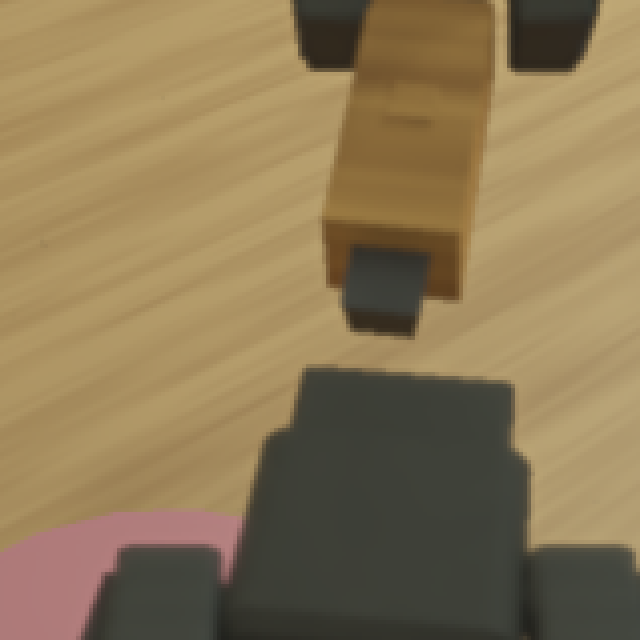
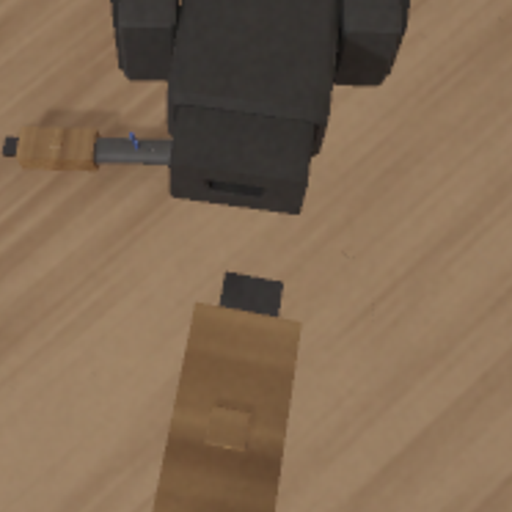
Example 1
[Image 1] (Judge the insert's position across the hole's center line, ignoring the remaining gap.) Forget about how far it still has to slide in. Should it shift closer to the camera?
No

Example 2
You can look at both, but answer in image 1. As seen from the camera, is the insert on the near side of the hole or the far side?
near

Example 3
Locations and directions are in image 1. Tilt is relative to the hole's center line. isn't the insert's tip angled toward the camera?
no

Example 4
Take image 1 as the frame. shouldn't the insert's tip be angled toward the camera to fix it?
yes

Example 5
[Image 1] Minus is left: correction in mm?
3.3 mm

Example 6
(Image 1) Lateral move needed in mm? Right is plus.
3.3 mm
